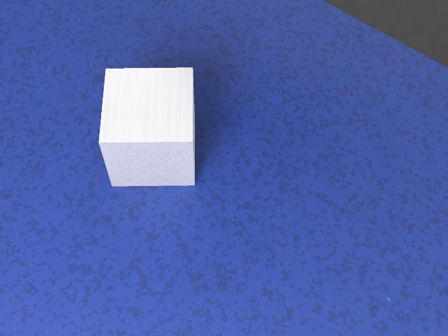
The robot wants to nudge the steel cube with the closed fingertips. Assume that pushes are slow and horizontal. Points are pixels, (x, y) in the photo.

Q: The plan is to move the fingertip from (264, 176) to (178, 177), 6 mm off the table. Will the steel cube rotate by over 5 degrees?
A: Yes.
